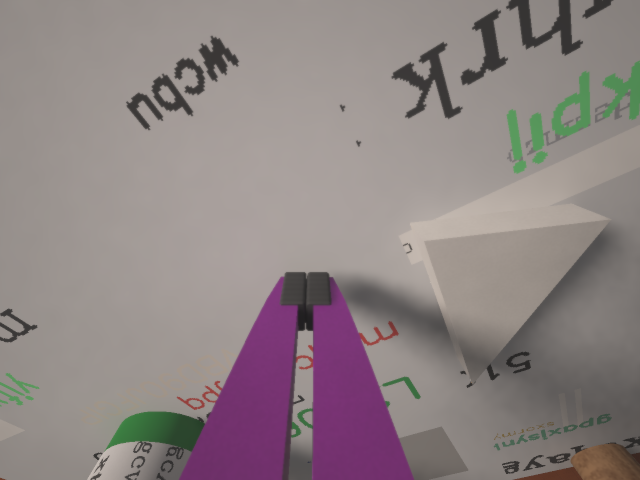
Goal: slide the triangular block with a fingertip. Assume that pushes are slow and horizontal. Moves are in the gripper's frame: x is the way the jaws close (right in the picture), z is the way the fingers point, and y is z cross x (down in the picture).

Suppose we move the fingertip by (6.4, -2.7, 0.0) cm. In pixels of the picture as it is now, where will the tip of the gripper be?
(503, 220)

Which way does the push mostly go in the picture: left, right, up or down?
right

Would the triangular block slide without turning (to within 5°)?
No.
